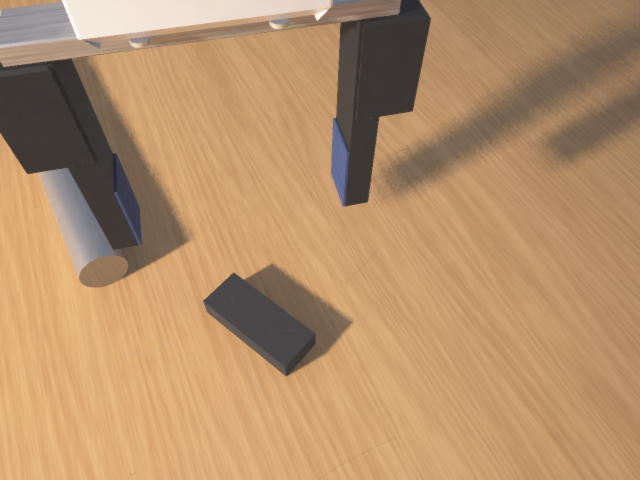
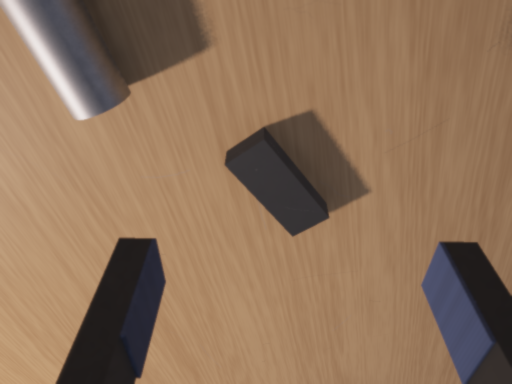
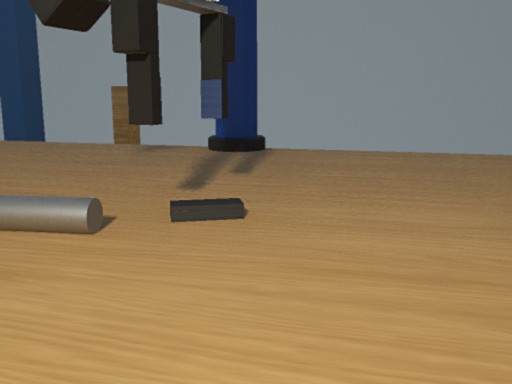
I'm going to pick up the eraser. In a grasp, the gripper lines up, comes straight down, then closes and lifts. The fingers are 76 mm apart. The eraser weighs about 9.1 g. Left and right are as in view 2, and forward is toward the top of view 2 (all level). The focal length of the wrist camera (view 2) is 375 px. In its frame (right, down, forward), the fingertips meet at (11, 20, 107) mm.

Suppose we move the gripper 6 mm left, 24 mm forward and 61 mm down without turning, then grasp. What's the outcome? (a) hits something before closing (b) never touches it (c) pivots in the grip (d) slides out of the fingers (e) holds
b

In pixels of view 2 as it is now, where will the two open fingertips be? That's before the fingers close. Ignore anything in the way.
(172, 95) and (374, 96)

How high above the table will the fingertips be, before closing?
7 mm

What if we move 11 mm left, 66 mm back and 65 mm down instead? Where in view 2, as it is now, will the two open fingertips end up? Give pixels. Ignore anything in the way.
(185, 254) and (329, 255)

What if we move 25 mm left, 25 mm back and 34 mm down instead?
(126, 237) and (317, 239)

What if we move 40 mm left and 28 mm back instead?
(54, 316) and (283, 320)
